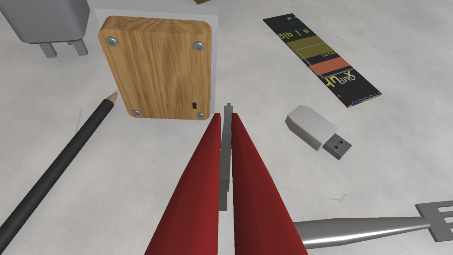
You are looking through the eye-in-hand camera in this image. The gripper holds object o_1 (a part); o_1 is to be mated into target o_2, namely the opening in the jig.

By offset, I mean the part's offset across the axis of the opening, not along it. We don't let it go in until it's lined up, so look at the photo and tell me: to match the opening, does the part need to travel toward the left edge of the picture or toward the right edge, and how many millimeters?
Toward the left edge, 19.4 mm
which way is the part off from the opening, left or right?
right
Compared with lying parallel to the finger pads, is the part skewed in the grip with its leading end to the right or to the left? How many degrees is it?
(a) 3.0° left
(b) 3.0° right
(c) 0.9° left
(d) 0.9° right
b
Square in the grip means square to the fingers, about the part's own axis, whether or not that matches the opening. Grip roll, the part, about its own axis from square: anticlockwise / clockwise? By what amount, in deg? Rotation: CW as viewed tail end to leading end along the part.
Hard to tell from this view: somewhere between 24.0° clockwise and 16.0° anticlockwise. I'd look again from closer, or from another side.
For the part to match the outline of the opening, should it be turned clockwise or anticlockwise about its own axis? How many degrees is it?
Unclear from this view: probably between 27.0° clockwise and 14.0° anticlockwise. I'd look again from closer, or from another side.
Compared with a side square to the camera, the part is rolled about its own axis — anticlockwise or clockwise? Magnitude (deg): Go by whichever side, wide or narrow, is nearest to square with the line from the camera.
Unclear from this view: probably between 8.0° clockwise and 33.0° anticlockwise. I'd look again from closer, or from another side.
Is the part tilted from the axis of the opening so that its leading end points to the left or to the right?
right
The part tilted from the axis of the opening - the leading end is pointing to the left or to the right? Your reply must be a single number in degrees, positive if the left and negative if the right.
-3.0
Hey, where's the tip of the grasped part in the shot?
(228,105)
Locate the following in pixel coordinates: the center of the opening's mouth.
(194,105)
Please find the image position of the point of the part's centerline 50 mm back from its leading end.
(223,189)
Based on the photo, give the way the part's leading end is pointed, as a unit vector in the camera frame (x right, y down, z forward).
[0.05, -0.80, 0.60]
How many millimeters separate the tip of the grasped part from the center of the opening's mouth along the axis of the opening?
1.3 mm
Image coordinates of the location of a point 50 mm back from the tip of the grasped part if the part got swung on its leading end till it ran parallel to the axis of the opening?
(229,190)
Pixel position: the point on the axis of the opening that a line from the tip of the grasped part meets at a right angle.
(194,107)
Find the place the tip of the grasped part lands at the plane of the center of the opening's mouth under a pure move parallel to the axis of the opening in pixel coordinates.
(228,104)
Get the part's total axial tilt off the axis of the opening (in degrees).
3.0°
